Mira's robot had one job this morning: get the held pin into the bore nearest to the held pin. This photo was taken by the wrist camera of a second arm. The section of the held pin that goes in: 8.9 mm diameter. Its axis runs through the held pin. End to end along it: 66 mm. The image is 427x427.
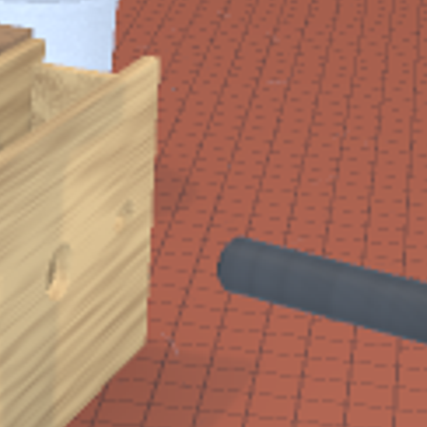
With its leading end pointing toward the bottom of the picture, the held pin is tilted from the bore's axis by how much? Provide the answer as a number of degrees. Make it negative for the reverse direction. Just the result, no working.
-3
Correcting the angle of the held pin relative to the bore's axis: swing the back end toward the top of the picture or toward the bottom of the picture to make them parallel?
up
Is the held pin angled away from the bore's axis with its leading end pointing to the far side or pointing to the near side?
far side
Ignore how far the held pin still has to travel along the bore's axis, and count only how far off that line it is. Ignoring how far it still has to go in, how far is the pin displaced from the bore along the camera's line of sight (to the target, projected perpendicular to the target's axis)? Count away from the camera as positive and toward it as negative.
-2.5 mm
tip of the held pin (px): (226, 261)
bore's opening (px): (59, 272)
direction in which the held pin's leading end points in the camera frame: [-0.85, -0.27, 0.45]
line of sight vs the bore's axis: 68 degrees
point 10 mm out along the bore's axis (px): (115, 283)
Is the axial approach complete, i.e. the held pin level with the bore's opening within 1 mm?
no
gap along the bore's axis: 28.4 mm
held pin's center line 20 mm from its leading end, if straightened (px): (349, 286)
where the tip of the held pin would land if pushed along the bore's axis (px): (62, 229)
